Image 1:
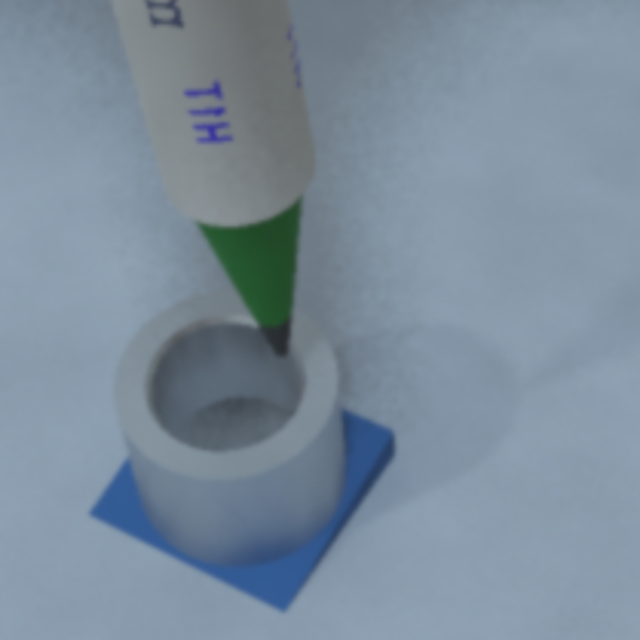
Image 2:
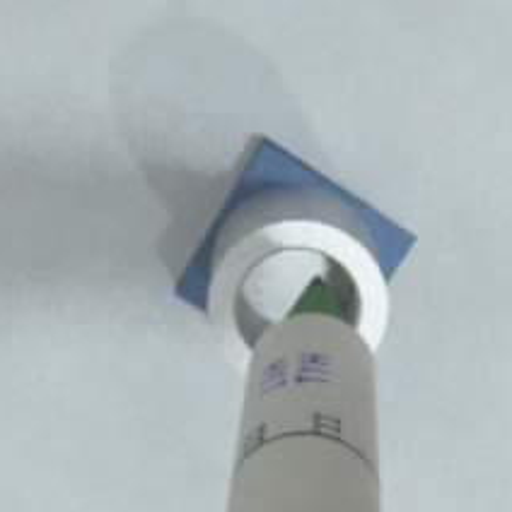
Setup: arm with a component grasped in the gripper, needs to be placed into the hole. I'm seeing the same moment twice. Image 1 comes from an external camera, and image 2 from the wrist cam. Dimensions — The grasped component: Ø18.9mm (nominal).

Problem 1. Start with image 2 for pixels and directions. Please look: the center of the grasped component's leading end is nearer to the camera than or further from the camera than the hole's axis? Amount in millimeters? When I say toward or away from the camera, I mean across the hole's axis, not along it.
9 mm nearer
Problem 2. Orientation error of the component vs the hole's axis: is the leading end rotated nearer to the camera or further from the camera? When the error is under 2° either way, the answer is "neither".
Nearer
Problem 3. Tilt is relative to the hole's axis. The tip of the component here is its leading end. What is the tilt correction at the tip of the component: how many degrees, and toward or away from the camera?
3° away from the camera
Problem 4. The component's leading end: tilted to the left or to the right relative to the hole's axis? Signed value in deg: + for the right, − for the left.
3
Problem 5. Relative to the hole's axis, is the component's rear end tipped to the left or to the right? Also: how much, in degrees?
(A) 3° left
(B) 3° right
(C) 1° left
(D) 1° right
A
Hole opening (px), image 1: (224, 381)
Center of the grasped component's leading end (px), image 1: (281, 351)
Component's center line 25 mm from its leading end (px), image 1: (254, 233)
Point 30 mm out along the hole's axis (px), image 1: (201, 255)
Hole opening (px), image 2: (298, 309)
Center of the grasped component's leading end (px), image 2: (317, 280)
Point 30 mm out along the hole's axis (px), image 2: (302, 369)
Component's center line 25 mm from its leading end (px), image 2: (314, 339)
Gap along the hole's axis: 11 mm
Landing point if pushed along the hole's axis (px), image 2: (315, 261)
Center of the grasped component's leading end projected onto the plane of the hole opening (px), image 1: (287, 395)
